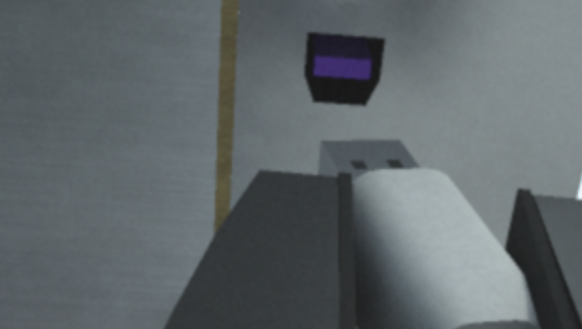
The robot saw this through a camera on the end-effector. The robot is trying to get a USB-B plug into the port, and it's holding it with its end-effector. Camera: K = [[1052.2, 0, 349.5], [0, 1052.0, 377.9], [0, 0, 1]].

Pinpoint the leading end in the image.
(356, 173)
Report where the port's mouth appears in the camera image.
(343, 70)
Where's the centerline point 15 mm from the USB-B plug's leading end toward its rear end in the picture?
(402, 248)
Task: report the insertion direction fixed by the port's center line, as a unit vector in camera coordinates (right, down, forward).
[-0.07, -0.59, 0.80]
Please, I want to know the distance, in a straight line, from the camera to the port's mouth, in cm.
12.4 cm
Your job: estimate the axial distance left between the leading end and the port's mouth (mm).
20.8
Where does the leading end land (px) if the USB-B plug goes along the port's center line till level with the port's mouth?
(341, 95)
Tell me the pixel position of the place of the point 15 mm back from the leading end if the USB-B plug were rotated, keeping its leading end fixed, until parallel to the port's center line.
(369, 248)
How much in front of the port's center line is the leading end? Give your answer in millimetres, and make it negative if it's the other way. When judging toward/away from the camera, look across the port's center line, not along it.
-2.8
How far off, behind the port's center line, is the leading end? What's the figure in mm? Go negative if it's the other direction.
+2.8
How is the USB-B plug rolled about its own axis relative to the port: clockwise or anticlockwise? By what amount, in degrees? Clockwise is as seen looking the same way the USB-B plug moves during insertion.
0°
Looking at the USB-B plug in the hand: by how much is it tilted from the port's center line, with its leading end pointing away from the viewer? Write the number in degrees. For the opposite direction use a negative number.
-3
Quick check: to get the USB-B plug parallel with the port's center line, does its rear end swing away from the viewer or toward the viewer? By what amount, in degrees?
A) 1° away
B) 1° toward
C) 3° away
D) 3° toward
D
